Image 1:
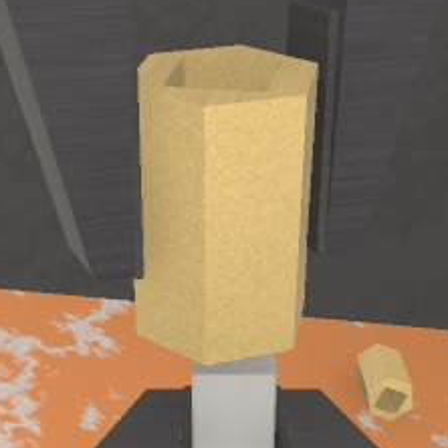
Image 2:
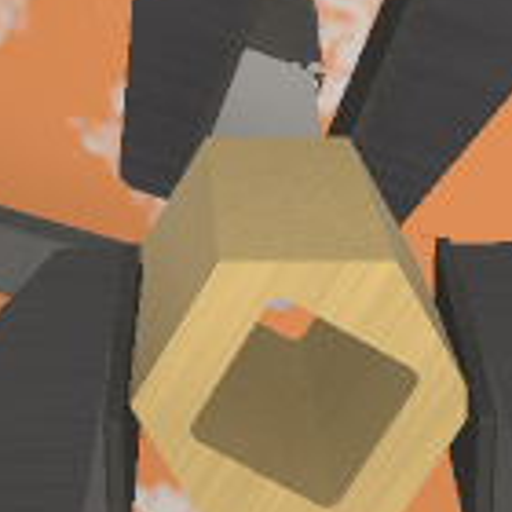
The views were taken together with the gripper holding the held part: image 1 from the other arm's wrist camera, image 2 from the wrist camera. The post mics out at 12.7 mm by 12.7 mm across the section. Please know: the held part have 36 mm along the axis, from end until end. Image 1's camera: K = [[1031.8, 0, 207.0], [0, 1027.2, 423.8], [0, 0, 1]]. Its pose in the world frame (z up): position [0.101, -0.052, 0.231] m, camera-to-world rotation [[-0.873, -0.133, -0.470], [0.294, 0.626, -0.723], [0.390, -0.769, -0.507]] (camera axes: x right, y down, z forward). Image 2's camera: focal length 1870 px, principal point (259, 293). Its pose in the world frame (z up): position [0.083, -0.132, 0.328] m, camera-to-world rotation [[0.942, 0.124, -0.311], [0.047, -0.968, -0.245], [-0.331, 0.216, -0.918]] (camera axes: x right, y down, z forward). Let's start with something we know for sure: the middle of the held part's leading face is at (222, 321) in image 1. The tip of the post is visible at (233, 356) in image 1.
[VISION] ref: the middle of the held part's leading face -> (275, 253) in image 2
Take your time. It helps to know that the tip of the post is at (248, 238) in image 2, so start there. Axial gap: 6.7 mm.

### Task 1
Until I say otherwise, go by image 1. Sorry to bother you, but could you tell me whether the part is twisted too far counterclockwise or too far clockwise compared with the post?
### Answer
Clockwise

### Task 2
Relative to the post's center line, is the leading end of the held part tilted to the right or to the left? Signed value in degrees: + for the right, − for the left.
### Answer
0

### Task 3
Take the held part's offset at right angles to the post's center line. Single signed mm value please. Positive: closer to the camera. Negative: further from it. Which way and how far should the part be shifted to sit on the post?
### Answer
-2

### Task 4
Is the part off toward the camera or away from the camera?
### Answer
toward the camera

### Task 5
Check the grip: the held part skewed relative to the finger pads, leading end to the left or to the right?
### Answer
right

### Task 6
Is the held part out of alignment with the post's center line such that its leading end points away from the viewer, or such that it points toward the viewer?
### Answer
away

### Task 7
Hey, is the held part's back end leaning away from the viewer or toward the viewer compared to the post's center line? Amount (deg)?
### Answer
6° toward

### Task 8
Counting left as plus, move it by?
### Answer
-2 mm
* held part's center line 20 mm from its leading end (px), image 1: (223, 193)
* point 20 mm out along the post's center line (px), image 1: (235, 230)
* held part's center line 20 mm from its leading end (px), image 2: (289, 328)
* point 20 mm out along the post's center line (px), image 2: (250, 329)
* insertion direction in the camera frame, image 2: [-0.01, -0.42, 0.91]
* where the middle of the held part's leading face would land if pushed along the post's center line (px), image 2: (273, 225)
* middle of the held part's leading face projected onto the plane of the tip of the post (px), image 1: (221, 361)

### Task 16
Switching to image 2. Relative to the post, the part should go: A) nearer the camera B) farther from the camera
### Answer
B

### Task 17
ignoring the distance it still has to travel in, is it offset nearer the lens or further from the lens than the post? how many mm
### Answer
nearer the lens, 1 mm
